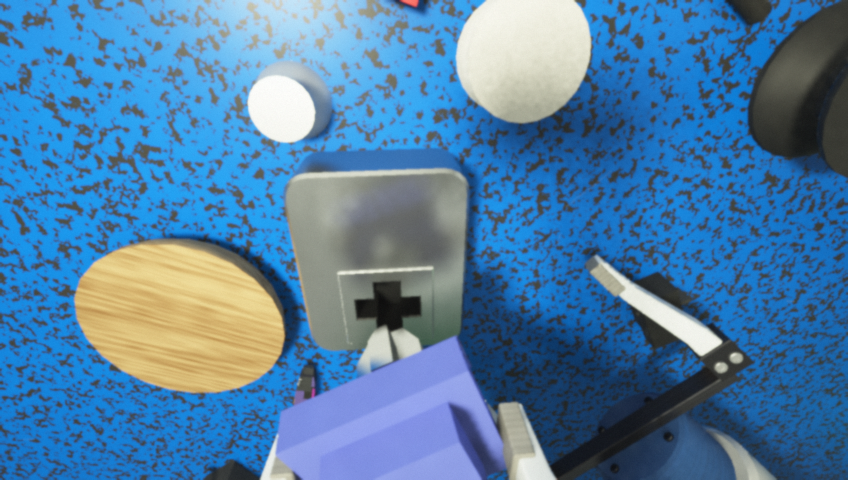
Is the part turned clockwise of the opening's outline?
No.
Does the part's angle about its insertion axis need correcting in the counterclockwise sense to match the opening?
No.
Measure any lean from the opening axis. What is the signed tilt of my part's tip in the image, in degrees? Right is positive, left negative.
-7°
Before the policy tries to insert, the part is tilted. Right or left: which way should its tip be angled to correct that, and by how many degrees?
Right, 7 degrees
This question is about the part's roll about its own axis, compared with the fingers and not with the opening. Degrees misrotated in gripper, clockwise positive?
-20°
